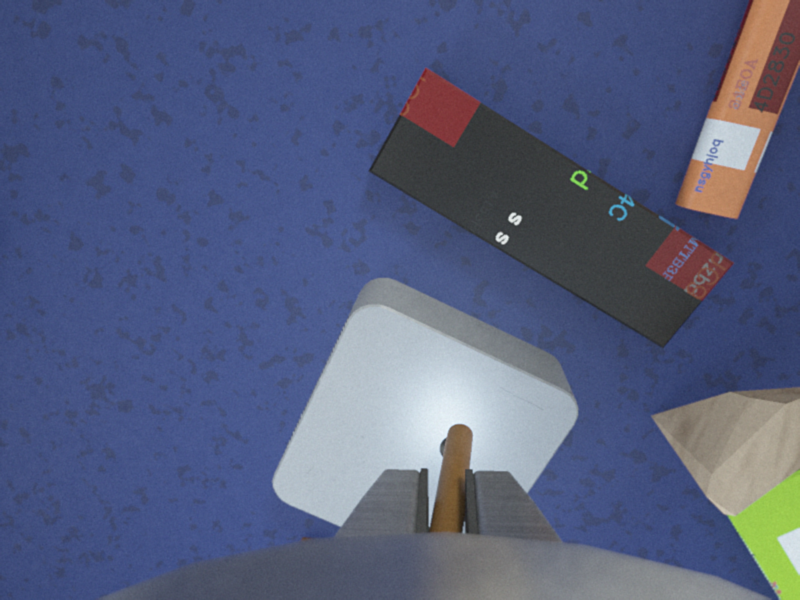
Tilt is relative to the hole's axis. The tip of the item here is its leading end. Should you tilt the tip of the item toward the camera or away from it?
toward
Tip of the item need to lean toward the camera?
Yes
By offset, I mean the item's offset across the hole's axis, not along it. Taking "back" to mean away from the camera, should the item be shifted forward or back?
back
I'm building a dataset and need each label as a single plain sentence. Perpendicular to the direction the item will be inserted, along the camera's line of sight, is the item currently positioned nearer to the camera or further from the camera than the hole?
It is positioned nearer to the camera.
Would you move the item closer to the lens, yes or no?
No
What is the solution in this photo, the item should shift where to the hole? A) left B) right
A
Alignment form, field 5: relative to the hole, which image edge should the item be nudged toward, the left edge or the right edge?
Left edge
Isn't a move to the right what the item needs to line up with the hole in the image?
No
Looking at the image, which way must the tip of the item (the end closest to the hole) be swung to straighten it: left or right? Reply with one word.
left
